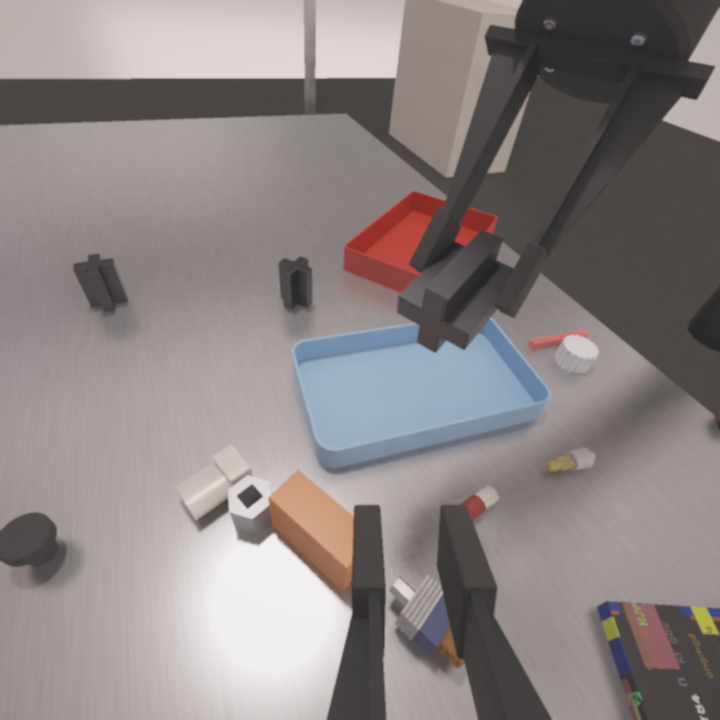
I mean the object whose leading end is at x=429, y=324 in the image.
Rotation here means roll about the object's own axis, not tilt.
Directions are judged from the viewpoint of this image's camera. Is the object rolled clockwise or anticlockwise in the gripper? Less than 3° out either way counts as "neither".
neither
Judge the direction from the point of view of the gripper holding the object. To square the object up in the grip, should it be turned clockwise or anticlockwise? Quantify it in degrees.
clockwise, 2°
